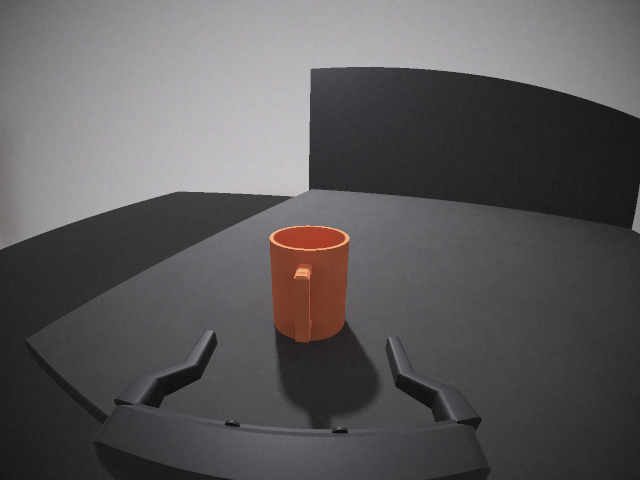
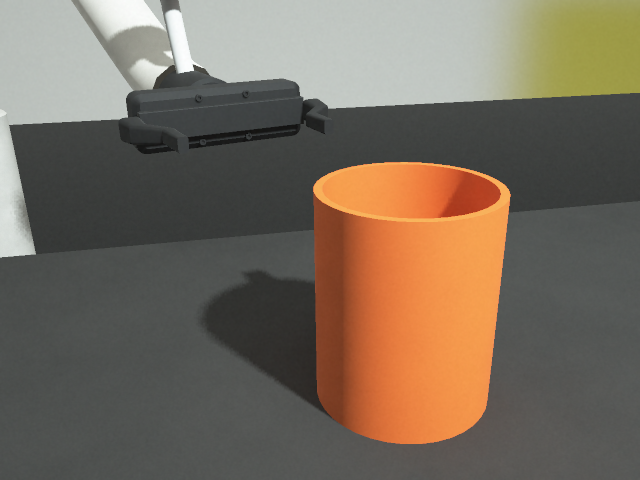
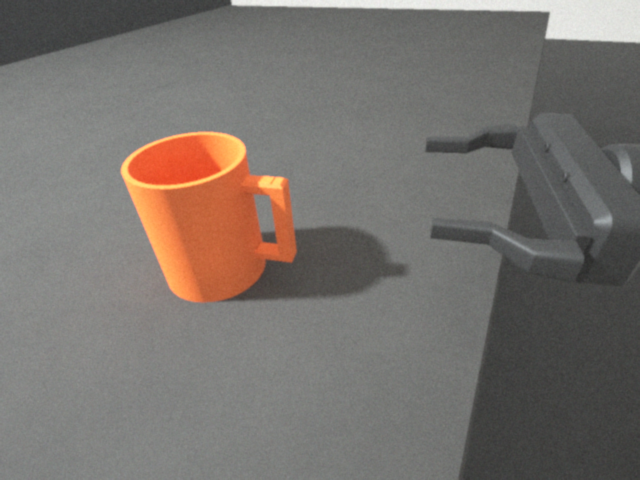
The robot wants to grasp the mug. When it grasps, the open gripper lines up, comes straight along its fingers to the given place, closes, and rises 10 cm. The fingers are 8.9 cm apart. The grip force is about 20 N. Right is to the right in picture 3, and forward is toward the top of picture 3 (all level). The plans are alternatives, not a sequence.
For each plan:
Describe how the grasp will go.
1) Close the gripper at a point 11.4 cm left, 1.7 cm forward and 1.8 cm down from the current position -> It's held firmly, and lifts cleanly.
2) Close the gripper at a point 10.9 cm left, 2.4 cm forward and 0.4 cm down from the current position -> It's held firmly, and lifts cleanly.
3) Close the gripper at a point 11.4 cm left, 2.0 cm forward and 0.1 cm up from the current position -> It slips out as the fingers close.
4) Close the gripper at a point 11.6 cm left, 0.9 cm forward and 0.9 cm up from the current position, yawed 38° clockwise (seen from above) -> A finger catches its edge, and pushes it aside.
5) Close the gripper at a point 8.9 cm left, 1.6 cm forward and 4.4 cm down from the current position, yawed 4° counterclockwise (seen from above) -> It's held firmly, and lifts cleanly.
